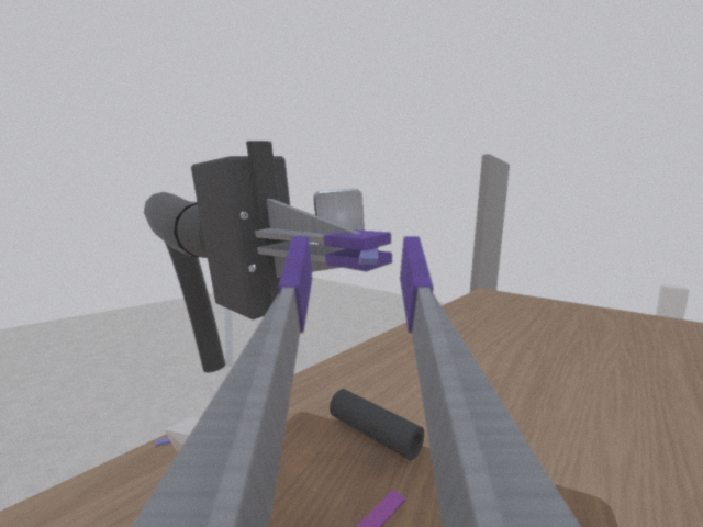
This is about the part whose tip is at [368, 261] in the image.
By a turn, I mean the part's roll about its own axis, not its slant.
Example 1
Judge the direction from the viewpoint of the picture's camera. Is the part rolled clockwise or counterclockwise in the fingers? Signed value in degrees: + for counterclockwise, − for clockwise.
-6
